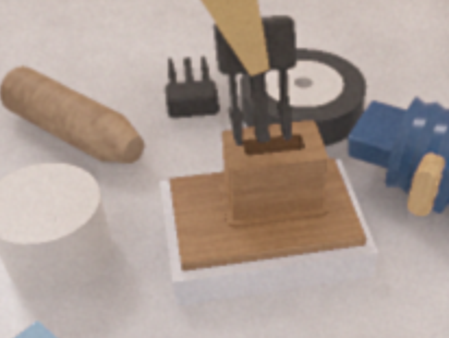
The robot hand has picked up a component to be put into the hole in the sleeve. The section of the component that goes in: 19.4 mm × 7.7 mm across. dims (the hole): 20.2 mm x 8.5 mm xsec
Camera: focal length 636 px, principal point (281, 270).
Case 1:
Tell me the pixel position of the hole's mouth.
(273, 144)
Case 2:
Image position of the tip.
(262, 139)
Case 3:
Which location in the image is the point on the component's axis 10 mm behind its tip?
(259, 107)
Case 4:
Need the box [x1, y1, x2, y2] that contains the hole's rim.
[241, 133, 306, 156]
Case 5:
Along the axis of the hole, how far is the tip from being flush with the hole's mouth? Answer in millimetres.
6 mm
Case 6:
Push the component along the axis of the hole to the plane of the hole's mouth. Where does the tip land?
(262, 154)
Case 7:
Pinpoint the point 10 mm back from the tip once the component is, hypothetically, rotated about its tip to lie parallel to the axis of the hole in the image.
(262, 112)
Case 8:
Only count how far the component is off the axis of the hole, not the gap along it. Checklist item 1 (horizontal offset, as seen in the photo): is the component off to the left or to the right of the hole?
Left
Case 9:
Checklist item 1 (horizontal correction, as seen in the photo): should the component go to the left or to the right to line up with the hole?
Right
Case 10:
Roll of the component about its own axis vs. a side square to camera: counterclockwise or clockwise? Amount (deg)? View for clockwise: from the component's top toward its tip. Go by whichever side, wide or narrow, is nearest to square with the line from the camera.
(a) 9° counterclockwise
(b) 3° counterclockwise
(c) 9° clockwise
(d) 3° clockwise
a
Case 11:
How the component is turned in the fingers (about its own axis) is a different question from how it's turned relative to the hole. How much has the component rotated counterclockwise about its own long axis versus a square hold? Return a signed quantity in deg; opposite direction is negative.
-3
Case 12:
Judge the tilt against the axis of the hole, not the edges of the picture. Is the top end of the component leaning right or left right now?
Left
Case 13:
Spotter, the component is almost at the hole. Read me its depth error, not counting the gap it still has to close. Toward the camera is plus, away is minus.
+5 mm
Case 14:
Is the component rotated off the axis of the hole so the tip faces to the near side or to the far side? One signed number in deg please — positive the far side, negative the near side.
-20
